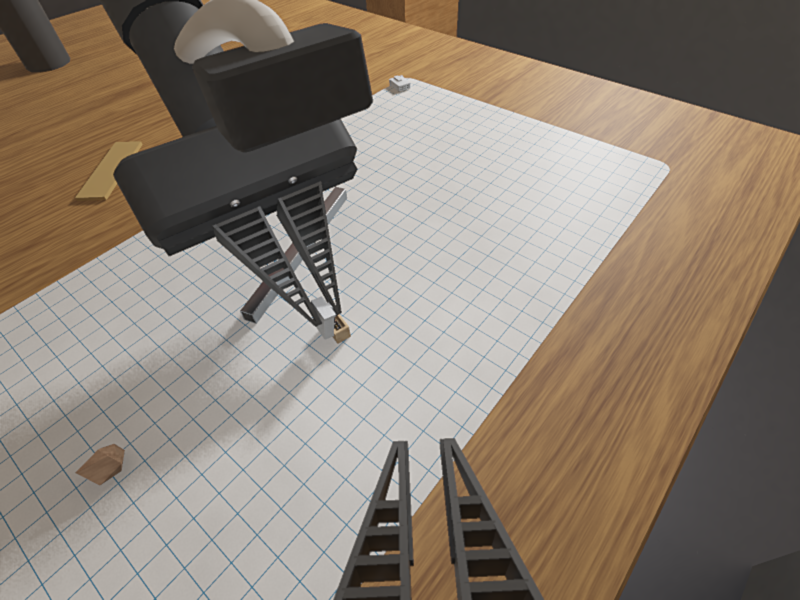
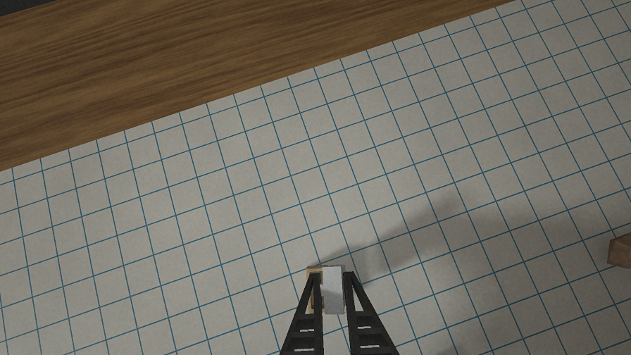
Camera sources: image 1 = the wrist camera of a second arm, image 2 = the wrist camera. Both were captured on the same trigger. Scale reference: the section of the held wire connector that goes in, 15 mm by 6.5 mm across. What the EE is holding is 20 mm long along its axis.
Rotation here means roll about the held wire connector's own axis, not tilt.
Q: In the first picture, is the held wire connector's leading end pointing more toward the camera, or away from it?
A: Away

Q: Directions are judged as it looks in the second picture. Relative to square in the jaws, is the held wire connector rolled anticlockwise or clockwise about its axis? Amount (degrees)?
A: 0°

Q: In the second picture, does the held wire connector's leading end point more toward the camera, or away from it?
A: Away
